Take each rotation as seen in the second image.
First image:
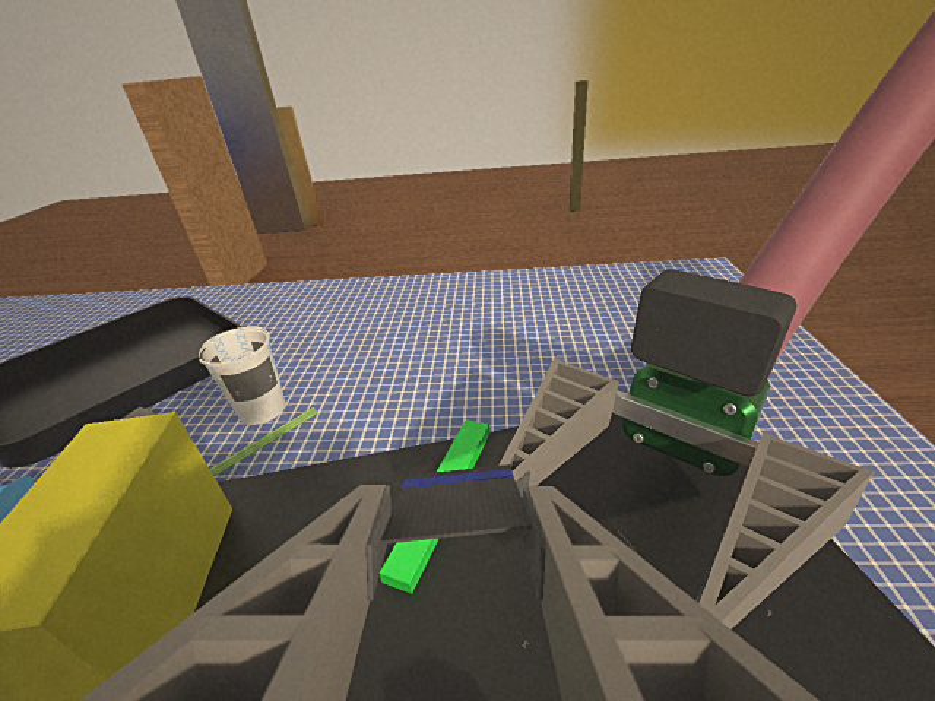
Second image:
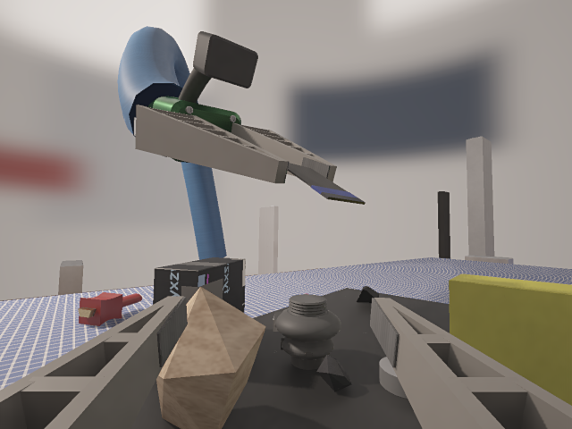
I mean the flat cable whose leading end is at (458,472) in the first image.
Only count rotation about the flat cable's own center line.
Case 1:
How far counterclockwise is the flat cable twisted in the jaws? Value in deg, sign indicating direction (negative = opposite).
-6.6
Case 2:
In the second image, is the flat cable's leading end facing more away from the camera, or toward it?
toward
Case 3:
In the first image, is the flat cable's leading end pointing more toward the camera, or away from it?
away
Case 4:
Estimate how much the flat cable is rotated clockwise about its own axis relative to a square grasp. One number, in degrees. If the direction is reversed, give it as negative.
6.6
